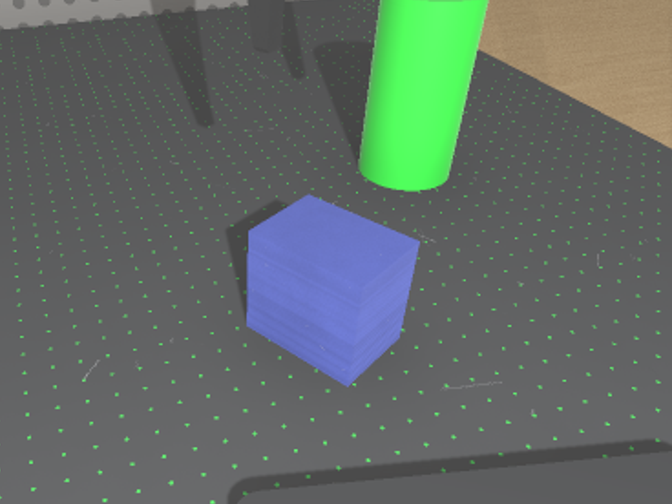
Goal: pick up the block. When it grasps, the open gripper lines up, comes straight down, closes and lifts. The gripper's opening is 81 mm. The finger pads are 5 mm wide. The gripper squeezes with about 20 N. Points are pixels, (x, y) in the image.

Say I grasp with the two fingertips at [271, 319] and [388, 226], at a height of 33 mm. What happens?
It's held firmly, and lifts cleanly.
